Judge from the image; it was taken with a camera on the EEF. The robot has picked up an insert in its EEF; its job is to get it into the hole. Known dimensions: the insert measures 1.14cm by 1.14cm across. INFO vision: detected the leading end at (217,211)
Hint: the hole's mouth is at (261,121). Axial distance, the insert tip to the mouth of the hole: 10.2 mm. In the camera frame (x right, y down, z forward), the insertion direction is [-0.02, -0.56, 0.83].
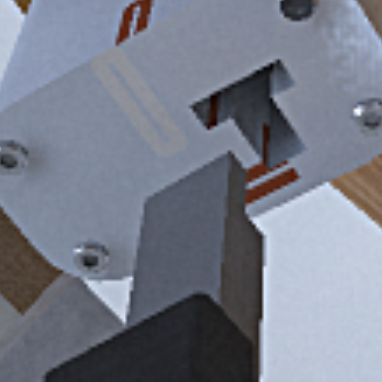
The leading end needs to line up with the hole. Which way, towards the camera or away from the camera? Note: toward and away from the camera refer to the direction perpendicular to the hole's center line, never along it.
Towards
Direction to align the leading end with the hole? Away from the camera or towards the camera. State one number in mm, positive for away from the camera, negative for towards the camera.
-5.8
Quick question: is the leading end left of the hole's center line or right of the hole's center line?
Left
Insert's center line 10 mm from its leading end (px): (212,265)
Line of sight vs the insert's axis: 35 degrees
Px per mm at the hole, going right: 8.8
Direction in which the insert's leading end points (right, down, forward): [-0.02, -0.56, 0.83]
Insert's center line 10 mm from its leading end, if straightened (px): (212,265)
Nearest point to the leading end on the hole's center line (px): (259,170)
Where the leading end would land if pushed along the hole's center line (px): (221,161)
